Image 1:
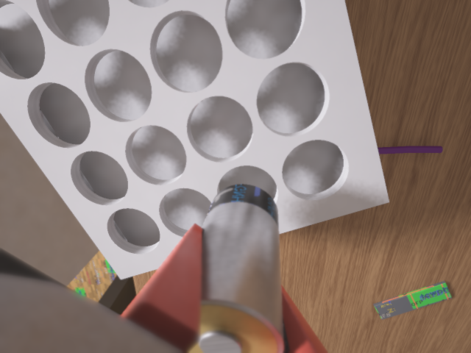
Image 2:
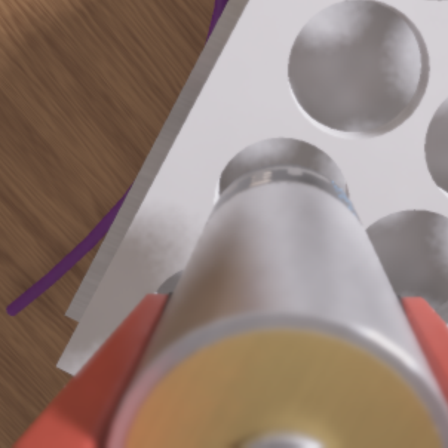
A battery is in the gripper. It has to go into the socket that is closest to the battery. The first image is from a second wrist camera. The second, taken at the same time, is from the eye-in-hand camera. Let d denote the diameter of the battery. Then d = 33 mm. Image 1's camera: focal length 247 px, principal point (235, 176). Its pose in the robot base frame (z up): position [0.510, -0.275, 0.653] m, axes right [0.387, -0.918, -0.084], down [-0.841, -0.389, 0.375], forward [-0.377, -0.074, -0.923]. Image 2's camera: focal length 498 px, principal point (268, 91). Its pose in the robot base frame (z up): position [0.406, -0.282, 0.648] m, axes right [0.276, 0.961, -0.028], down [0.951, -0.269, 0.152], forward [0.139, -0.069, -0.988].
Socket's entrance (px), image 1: (247, 194)
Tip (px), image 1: (244, 213)
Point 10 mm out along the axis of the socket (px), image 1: (246, 202)
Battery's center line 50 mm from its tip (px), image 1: (227, 306)
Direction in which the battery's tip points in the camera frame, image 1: [0.13, -0.43, 0.89]
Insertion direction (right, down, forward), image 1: [0.08, -0.38, 0.92]
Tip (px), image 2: (283, 239)
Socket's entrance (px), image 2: (281, 203)
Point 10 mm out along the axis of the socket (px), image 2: (281, 219)
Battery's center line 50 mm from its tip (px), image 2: (283, 403)
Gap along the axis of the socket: 21.7 mm
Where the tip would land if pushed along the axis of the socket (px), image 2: (283, 202)
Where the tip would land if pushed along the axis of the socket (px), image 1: (246, 194)
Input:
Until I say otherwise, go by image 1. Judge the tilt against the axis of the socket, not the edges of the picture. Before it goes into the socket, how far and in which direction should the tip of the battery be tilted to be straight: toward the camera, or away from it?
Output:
4° away from the camera
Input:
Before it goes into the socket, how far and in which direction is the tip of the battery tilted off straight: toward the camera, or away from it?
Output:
4° toward the camera
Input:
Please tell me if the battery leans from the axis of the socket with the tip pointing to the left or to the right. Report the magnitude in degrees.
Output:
Right, 3°
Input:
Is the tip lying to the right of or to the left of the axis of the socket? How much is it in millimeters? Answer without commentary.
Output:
Left, 0.6 mm
